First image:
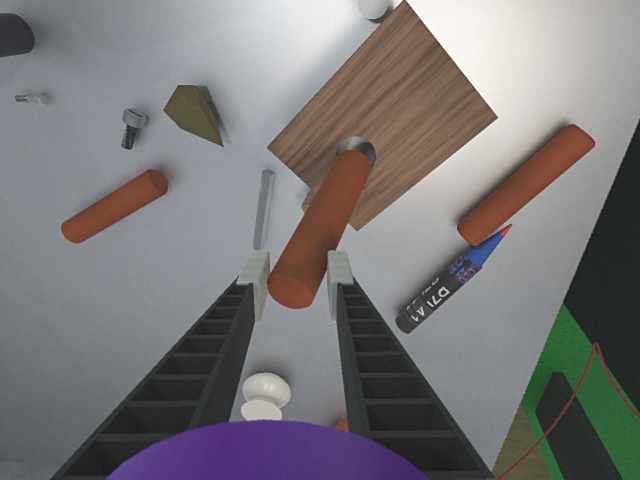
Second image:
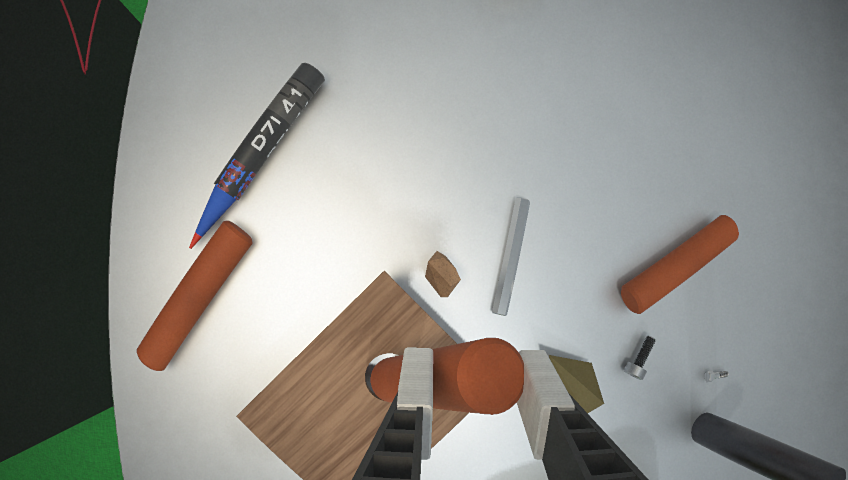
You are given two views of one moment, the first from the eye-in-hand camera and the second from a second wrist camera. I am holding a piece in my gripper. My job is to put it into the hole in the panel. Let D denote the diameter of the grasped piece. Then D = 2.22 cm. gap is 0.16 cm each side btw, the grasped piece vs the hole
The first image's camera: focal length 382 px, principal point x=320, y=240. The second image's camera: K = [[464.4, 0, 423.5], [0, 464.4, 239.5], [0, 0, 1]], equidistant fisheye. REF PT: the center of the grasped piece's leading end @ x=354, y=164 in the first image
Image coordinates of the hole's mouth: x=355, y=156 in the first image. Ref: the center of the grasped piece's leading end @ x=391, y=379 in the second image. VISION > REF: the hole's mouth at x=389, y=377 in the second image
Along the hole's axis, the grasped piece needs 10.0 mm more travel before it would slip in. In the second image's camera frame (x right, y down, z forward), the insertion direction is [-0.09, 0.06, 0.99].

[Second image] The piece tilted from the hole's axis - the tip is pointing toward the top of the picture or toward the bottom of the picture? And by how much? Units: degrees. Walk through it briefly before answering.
Tip at x=391, y=379
50 mm back along its center line: x=428, y=378
If it were straight, that would be at x=394, y=410
The difference has a component of 28.6 px toward the top of the picture
At about 2.5 px/mm, that's 28.6 / 2.5 = 11.4 mm
Its rear end leans asin(11.4 / 50) = 13° that way, so its tip points toward the bottom of the picture
So: down, 13°
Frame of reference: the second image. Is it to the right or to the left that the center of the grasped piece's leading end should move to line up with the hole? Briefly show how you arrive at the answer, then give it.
Tip at x=391, y=379, hole at x=389, y=377
Gap along the axis ≈ 10.0 mm
Pushed straight in, it lands at x=391, y=375
Its miss has a component of 1.6 px to the right
Scale that way ≈ 1.98 px/mm
Offset = 1.6 / 1.98 = 0.8 mm
So: left
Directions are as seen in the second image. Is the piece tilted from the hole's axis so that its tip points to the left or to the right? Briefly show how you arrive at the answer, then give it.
Tip at x=391, y=379
50 mm back along its center line: x=428, y=378
If it were straight, that would be at x=394, y=410
The difference has a component of 34.3 px to the right
At about 2.63 px/mm, that's 34.3 / 2.63 = 13.0 mm
Its rear end leans asin(13.0 / 50) = 15° that way, so its tip points to the left
So: left
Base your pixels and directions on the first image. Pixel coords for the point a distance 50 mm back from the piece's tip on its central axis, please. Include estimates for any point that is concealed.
x=327, y=216
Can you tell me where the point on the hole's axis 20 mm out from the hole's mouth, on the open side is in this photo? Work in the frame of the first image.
x=355, y=168
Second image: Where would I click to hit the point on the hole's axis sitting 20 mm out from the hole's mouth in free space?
x=390, y=387
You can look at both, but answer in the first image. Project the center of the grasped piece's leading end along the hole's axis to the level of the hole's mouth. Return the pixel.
x=354, y=158
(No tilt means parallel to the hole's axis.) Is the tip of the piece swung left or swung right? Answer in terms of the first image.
It's swung right.
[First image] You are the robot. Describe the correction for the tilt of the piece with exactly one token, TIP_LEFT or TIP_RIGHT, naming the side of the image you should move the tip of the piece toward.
TIP_LEFT
